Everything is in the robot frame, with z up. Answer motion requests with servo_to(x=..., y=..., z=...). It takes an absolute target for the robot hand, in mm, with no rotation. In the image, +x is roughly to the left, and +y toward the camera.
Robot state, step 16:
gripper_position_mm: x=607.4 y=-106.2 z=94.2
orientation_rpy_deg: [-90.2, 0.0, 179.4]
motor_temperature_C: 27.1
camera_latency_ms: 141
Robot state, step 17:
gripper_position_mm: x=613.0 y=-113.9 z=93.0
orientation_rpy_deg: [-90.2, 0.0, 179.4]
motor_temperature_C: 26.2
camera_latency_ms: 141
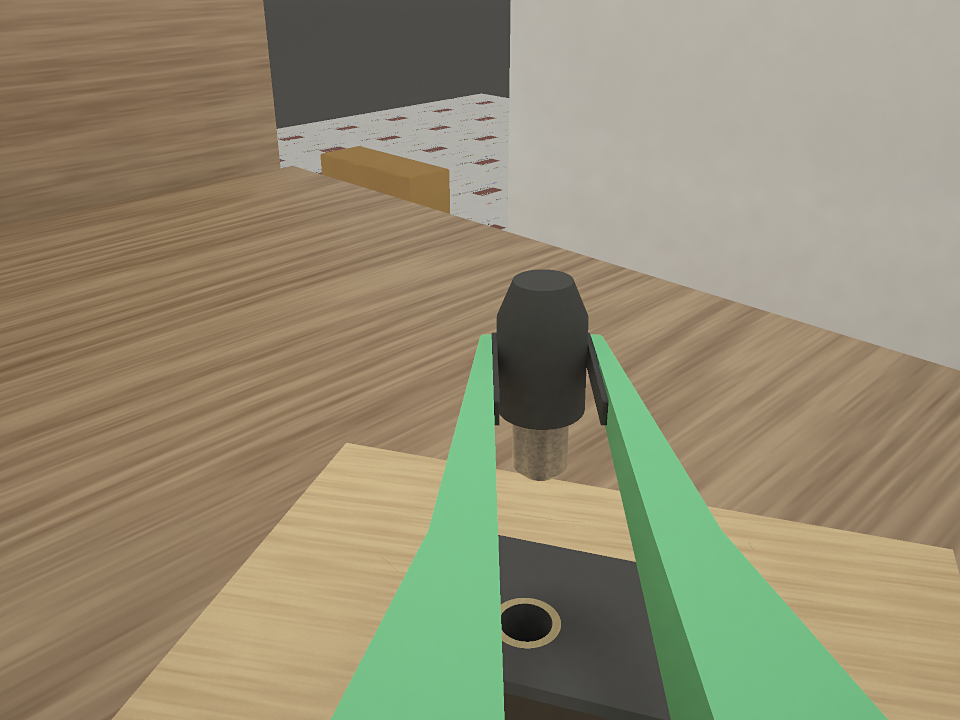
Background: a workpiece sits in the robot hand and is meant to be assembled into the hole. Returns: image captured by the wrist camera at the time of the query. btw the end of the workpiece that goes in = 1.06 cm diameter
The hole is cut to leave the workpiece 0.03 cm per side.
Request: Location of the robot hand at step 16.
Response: x=607.4 y=-106.2 z=94.2

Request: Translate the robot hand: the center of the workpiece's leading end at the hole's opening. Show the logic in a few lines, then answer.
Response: Now at x=613.0 y=-113.9 z=93.0
Move by x=2.1 y=3.9 z=-35.5
x: 613.0 + 2.1 = 615.1
y: -113.9 + 3.9 = -110.0
z: 93.0 - 35.5 = 57.5
Answer: servo_to(x=615.1, y=-110.0, z=57.5)
